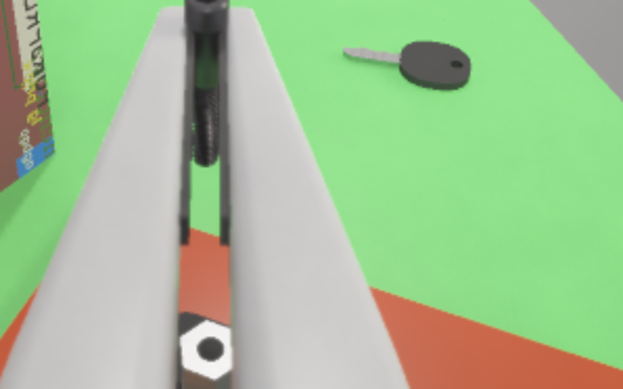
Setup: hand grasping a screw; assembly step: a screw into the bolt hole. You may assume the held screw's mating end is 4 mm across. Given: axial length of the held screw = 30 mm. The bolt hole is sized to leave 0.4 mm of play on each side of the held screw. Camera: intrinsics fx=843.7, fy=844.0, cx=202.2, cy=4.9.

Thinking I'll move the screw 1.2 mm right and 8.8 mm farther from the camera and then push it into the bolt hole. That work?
Not yet. That move goes the wrong way. Shift the screw 1.2 mm right and 8.8 mm closer to the camera. Then guide it straight in.
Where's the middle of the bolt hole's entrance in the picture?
(210,349)
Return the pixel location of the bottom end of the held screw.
(205,158)
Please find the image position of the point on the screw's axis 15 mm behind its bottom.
(206,82)
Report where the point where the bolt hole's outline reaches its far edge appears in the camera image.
(210,336)
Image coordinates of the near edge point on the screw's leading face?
(205,167)
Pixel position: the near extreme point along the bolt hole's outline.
(210,361)
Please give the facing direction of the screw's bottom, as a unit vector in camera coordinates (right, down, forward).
[0.00, 0.84, 0.55]
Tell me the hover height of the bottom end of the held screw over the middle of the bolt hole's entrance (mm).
35.0
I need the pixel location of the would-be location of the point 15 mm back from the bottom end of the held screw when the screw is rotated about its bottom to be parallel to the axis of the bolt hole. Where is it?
(206,82)
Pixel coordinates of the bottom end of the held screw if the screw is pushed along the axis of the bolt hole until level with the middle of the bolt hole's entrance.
(204,304)
